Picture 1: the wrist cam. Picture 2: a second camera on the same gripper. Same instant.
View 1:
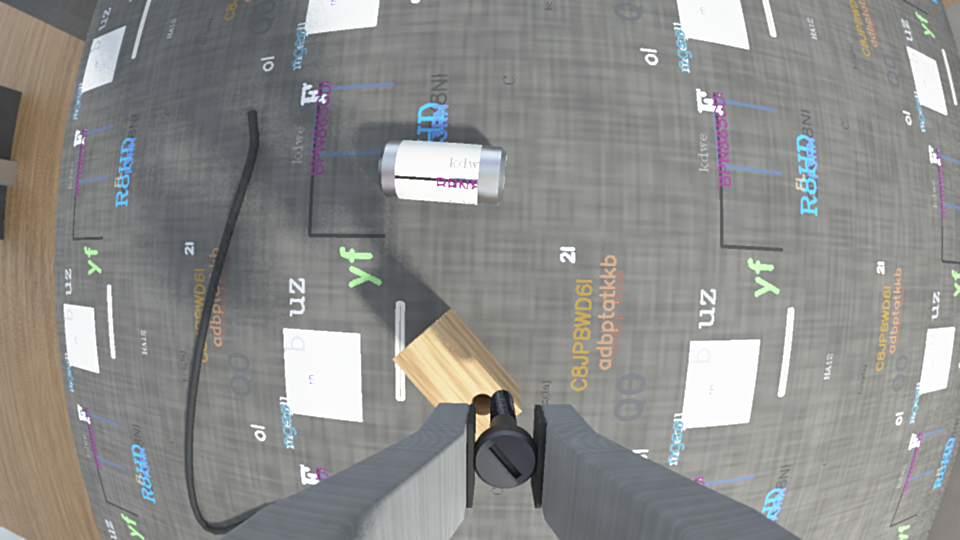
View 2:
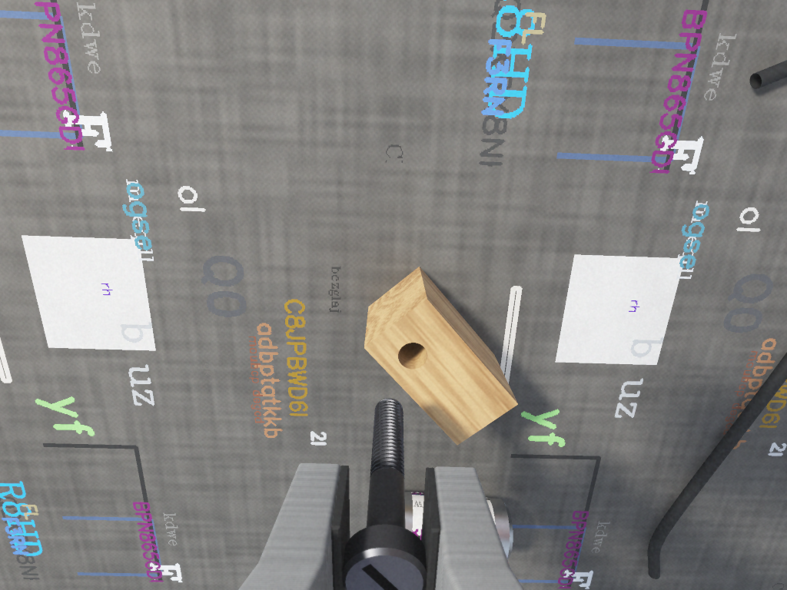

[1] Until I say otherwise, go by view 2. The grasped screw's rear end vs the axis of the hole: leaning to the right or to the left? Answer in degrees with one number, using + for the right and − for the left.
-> -1

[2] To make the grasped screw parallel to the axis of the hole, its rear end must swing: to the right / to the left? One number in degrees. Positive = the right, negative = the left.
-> 1

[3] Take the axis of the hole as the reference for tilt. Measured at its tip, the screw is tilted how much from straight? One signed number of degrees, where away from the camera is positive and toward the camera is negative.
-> -2°

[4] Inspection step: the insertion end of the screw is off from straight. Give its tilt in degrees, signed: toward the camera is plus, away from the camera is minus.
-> 2°

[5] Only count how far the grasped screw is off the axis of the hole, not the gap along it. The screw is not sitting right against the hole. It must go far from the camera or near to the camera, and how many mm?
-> Near to the camera, by 7 mm.

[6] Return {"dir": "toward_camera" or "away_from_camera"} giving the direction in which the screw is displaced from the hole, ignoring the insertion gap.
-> {"dir": "away_from_camera"}
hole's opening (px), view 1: [482, 404]
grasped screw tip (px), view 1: [502, 400]
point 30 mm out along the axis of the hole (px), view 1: [478, 434]
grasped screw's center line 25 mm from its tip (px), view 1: [503, 424]
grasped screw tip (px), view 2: [389, 409]
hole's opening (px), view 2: [412, 356]
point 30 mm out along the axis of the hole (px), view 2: [419, 412]
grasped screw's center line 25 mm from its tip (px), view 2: [387, 475]
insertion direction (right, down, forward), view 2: [-0.01, -0.34, 0.94]
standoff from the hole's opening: 17 mm
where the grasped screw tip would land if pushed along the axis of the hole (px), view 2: [388, 377]
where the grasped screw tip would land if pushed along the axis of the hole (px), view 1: [502, 385]

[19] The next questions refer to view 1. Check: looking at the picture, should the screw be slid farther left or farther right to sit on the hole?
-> Farther left
